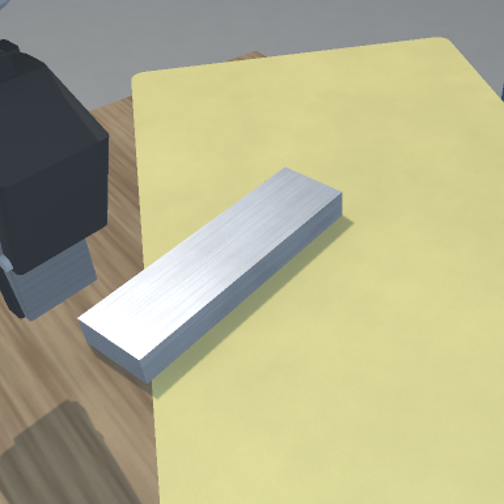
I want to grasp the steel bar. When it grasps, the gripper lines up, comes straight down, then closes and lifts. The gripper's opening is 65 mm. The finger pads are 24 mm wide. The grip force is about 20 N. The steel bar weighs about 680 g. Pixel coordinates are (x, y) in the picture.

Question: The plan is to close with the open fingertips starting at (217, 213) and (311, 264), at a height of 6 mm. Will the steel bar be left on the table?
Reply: No.
